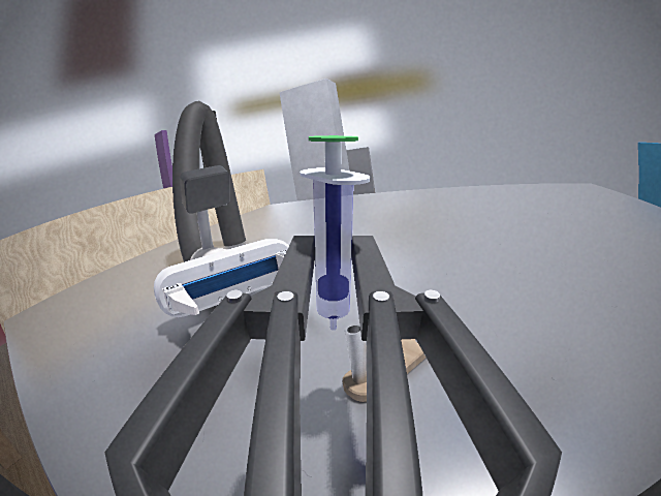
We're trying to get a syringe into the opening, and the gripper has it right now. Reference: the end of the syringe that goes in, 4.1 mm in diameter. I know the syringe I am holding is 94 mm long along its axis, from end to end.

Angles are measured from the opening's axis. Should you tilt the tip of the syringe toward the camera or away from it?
toward
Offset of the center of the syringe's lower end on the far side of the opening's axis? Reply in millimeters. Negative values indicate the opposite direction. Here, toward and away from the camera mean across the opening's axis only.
1.1
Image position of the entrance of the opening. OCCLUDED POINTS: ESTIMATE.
(354, 329)
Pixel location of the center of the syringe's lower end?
(333, 328)
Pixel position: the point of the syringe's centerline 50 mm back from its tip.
(333, 239)
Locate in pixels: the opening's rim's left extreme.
(347, 330)
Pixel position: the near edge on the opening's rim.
(354, 333)
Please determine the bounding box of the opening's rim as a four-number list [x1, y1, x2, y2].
[347, 325, 361, 333]
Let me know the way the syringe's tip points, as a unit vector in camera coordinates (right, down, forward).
[0.00, 0.91, 0.41]
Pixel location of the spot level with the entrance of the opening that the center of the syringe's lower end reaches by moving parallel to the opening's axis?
(333, 331)
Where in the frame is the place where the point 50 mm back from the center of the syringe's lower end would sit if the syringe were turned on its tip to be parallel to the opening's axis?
(316, 236)
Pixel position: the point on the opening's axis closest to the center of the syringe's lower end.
(353, 326)
